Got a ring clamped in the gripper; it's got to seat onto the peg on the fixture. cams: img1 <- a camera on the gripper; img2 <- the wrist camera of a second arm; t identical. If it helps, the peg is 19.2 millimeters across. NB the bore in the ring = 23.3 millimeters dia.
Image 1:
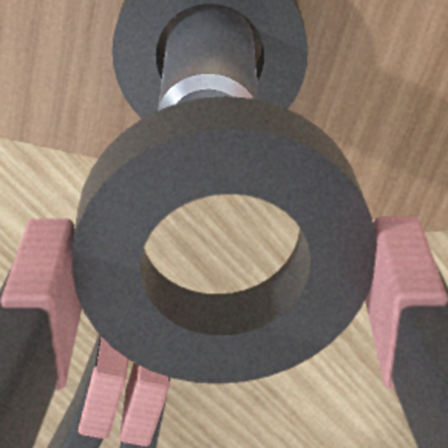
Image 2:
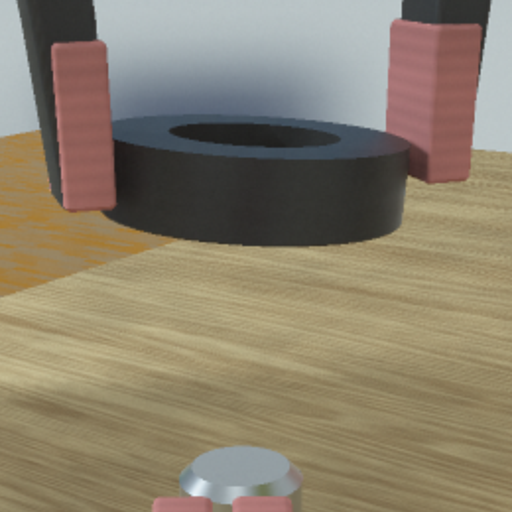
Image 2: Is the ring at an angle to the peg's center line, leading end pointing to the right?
no

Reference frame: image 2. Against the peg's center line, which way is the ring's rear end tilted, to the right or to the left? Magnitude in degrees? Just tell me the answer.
3.7° right

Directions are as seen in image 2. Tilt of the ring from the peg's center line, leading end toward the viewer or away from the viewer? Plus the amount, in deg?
1.2° toward

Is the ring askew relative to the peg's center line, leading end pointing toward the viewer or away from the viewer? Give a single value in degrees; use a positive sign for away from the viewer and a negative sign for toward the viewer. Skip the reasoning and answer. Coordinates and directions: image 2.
-1.2

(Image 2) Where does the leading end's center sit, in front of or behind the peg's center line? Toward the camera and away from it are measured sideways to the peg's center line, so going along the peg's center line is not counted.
behind
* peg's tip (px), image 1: (208, 128)
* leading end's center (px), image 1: (220, 229)
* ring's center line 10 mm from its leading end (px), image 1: (225, 267)
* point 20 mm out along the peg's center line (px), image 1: (206, 181)
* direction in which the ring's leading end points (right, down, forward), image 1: [-0.07, -0.57, 0.82]
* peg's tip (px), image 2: (240, 465)
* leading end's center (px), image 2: (250, 213)
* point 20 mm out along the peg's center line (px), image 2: (239, 339)
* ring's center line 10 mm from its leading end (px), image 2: (254, 137)
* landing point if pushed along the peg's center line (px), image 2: (252, 460)
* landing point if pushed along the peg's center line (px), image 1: (220, 120)
